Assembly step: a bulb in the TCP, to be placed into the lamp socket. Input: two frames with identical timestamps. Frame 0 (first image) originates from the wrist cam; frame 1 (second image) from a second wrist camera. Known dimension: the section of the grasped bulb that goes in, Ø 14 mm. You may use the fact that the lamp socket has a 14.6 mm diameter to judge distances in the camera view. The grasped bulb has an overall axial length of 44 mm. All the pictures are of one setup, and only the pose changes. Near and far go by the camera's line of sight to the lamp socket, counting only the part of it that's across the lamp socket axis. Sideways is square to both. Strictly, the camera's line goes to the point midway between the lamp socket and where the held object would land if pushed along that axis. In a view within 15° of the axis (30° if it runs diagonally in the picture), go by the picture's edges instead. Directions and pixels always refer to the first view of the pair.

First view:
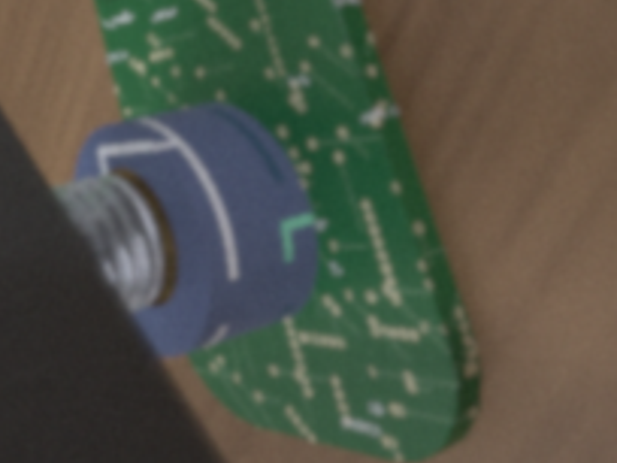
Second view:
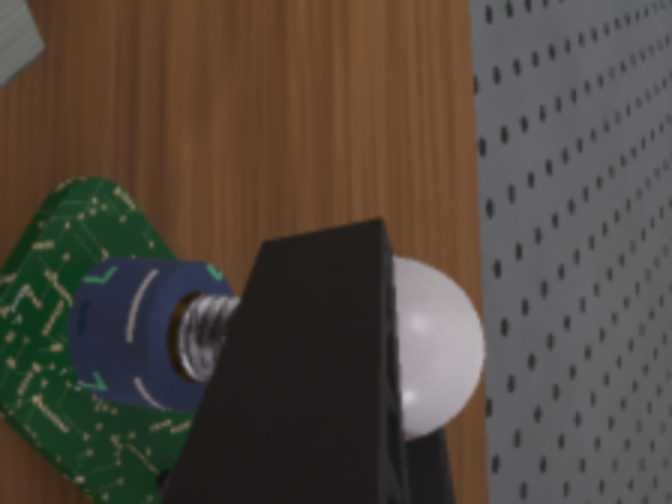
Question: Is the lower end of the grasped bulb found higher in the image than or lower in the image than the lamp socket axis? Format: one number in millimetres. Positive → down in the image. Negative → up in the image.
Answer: 0.0
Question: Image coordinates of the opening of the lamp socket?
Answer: [135, 235]

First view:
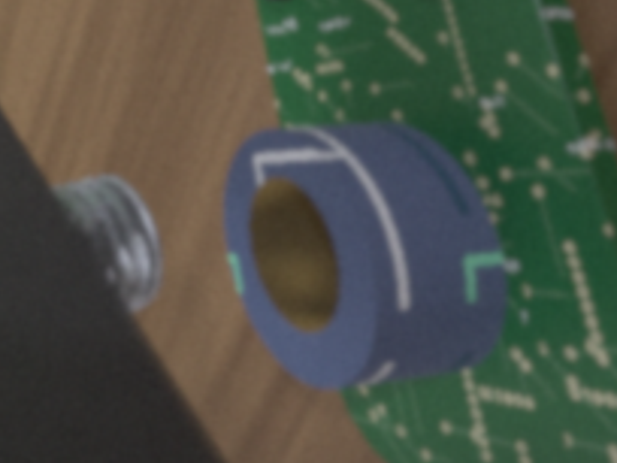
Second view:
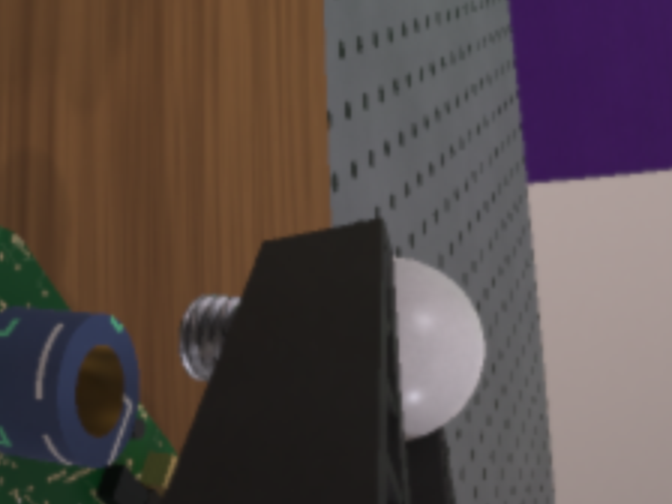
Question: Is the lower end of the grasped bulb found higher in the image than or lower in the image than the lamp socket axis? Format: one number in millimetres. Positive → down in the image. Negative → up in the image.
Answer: -2.8
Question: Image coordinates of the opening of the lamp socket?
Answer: [291, 252]

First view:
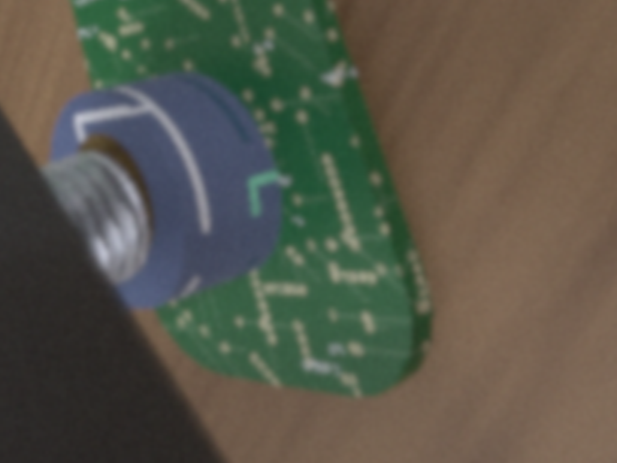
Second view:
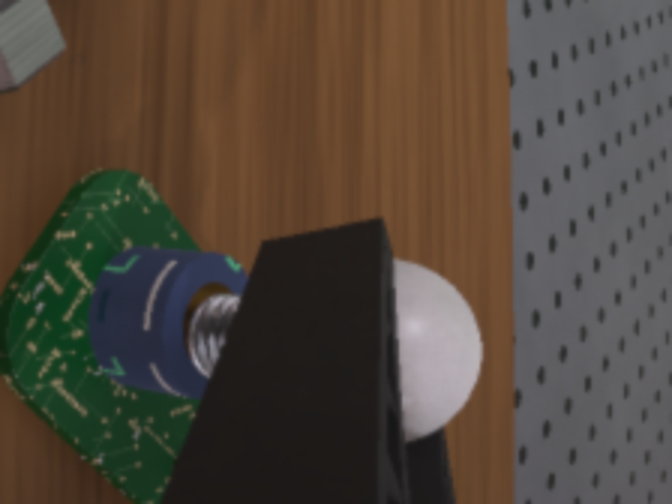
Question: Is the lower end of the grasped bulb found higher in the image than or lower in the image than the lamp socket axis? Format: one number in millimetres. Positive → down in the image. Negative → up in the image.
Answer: 1.4
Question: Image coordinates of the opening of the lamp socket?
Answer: [111, 196]

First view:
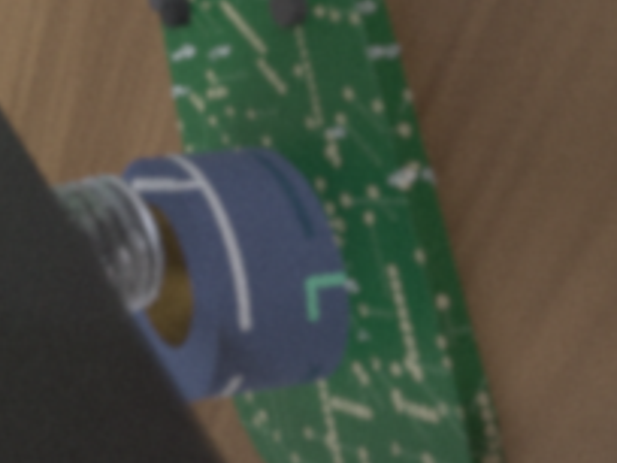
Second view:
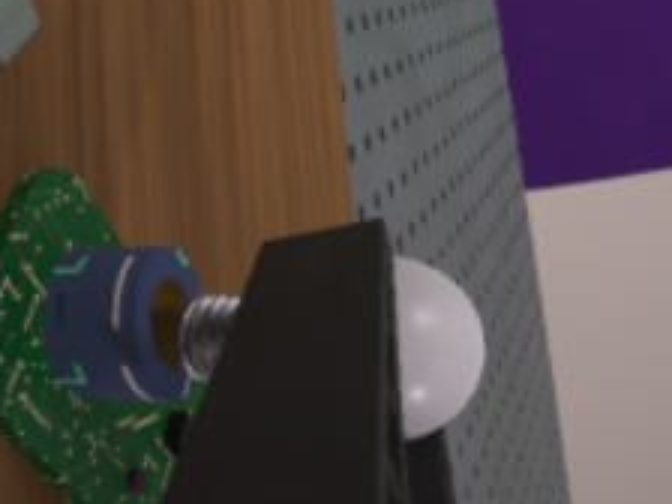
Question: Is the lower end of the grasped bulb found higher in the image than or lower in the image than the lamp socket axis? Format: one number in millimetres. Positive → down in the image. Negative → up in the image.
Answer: -3.9
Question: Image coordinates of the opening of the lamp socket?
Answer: [159, 273]

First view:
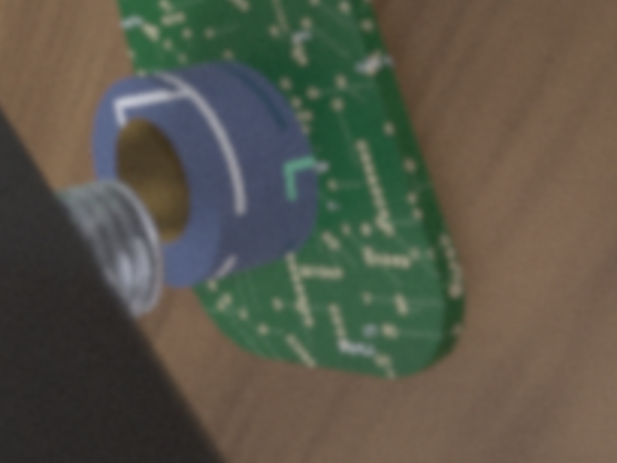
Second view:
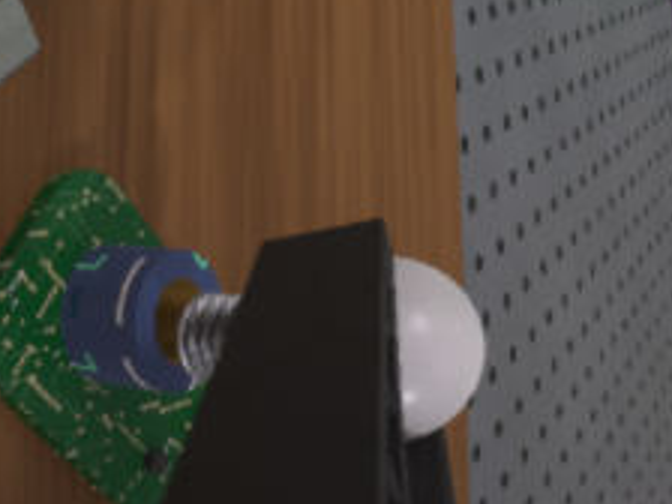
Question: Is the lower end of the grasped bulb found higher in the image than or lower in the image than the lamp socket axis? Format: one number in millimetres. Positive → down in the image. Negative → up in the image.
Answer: 6.0
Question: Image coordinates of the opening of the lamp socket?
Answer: [150, 178]

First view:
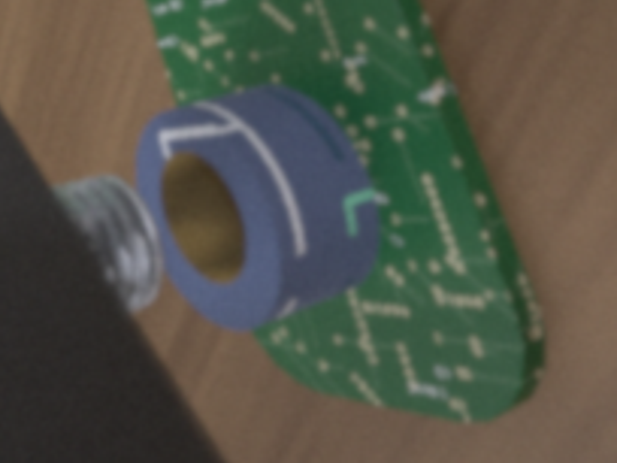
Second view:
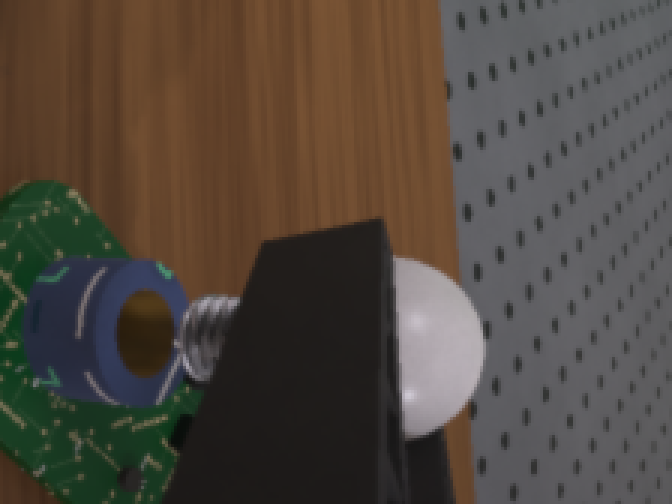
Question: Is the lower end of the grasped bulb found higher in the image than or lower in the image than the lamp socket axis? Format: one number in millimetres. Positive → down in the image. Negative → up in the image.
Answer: -0.2
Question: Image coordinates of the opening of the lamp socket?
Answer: [200, 216]
